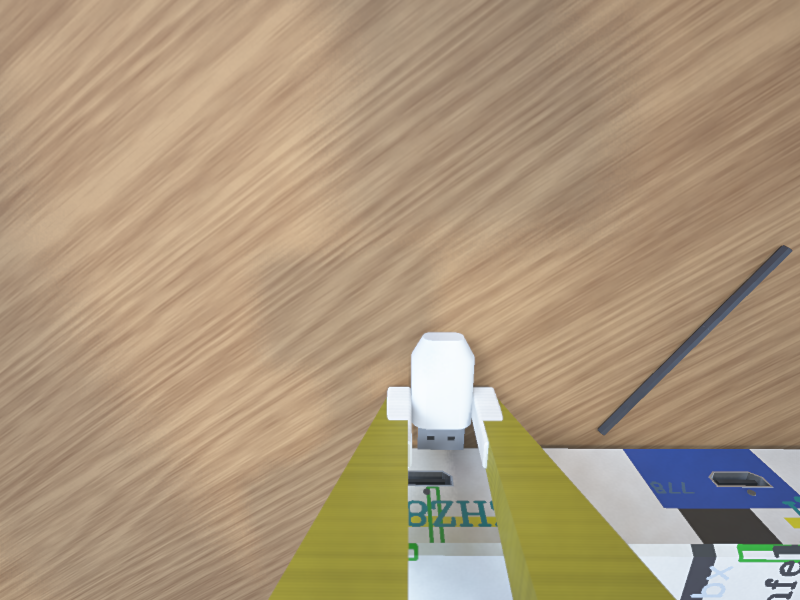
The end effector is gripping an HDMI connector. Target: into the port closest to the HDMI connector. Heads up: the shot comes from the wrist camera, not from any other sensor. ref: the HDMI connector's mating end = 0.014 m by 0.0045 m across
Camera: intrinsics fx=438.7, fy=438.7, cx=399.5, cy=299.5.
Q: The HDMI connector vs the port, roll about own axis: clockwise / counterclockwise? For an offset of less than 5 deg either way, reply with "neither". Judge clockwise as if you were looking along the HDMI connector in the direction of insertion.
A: neither

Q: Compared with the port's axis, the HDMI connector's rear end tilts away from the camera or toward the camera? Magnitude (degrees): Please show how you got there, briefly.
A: If it were straight, the HDMI connector would be seen about 51° from end-on
It's seen about 55° from end-on
Its rear end leans 55 - 51 = 4° away from the camera, so its tip points toward the camera
Final answer: away, 4 deg

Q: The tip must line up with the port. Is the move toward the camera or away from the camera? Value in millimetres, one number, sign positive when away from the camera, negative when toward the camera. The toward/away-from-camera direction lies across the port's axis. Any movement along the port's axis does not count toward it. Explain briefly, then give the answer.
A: Tip at (439, 445), port at (425, 478)
Gap along the axis ≈ 3.8 mm
Pushed straight in, it lands at (439, 455)
Its miss has a component of 23.1 px away from the camera
Scale that way ≈ 2.32 px/mm
Offset = 23.1 / 2.32 = 10.0 mm
Final answer: -10.0

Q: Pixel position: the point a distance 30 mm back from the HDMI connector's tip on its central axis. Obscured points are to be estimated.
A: (442, 356)

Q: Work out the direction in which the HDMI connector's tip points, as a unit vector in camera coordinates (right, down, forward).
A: [0.00, 0.96, 0.29]

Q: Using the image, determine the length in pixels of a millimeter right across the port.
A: 3.4

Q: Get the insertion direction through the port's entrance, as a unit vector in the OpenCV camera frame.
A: [0.00, 0.94, 0.35]

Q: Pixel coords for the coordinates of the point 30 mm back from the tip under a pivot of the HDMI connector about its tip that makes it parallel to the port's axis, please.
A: (442, 359)
